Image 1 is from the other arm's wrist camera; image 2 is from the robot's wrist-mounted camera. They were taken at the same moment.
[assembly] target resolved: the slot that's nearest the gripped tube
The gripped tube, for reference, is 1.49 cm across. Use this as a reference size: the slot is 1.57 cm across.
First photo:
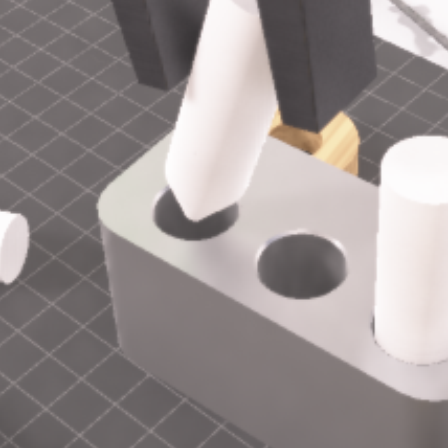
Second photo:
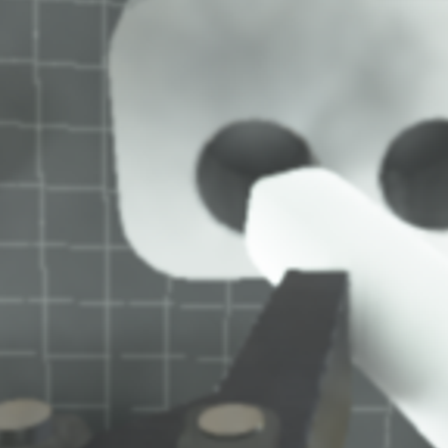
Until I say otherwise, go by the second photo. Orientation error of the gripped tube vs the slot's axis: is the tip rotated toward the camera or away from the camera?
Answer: toward

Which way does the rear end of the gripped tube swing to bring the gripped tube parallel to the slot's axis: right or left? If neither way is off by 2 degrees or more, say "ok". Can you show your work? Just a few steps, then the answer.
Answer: Tip at [265, 192]
30 mm back along its center line: [362, 277]
If it were straight, that would be at [274, 274]
The difference has a component of 87.8 px right
At about 9.08 px/mm, that's 87.8 / 9.08 = 9.7 mm
Its rear end leans asin(9.7 / 30) = 19° that way, so its tip points left
Final answer: left

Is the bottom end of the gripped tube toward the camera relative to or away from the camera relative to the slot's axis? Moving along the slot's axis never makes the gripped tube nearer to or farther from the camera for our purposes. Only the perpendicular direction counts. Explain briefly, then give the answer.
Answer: The second photo: tip at [265, 192], slot at [257, 180]
The first photo: tip at [194, 212], slot at [195, 208]
Let g be the gap along the axis, d the offset away from the second photo's camera, and s the offset to the right in the second photo
s ≈ 0.9 mm
In the second photo it looks 1.7 mm out along the axis: 0.29 g + 0.96 d - 0.01 s = 1.7
In the first photo it looks -0.7 mm out along the axis: 0.71 g - 0.55 d - 0.44 s = -0.7
Solving: g = 0.8 mm, d = 1.5 mm
Final answer: away

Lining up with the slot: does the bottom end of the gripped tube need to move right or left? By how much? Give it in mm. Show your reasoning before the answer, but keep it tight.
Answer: Tip at [265, 192], slot at [257, 180]
Gap along the axis ≈ 0.8 mm
Pushed straight in, it lands at [265, 191]
Its miss has a component of 6.6 px right
Scale that way ≈ 7.73 px/mm
Offset = 6.6 / 7.73 = 0.9 mm
Final answer: left, 0.9 mm

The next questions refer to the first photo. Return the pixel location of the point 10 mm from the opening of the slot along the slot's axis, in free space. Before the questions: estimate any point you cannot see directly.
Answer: [192, 168]

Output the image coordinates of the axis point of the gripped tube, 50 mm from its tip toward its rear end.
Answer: [249, 43]

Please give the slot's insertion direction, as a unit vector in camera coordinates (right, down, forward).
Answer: [0.07, 0.73, 0.68]

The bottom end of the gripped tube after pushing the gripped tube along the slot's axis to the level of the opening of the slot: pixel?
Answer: [194, 214]

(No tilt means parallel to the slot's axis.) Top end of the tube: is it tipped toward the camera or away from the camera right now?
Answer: toward
